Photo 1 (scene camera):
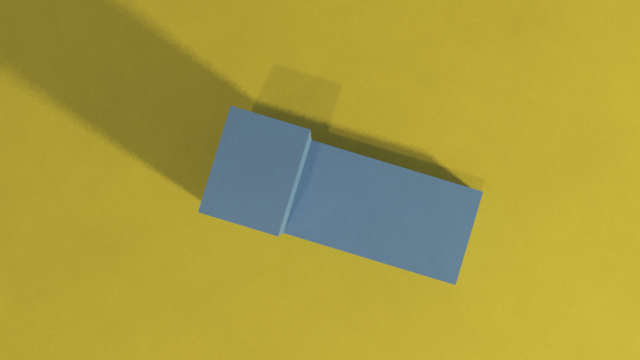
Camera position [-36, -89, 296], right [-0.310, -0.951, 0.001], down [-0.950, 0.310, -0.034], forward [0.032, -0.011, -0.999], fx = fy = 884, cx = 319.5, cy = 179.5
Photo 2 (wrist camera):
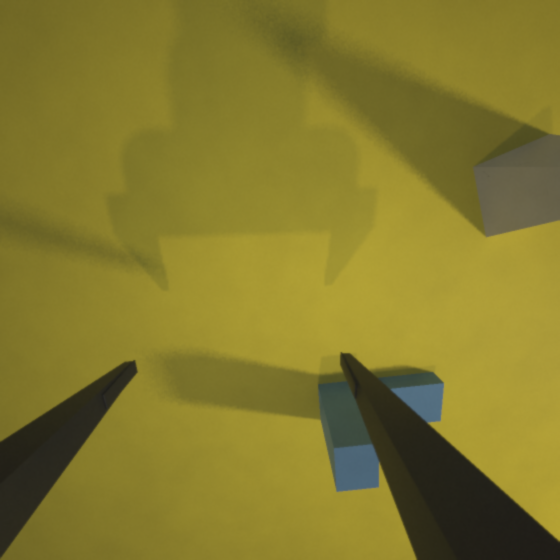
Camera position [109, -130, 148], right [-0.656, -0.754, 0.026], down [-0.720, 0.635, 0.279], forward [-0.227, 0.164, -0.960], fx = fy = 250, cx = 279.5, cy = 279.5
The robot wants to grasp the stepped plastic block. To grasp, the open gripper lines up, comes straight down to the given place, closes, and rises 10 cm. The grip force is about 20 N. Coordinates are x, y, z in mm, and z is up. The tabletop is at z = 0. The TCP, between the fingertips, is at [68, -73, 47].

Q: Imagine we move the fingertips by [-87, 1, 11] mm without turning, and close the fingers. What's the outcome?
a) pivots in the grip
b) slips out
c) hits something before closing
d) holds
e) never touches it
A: e

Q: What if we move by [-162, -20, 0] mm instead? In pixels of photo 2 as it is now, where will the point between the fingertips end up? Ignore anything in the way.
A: [453, 519]

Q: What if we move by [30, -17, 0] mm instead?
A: [219, 291]

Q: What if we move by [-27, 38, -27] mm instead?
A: [230, 400]
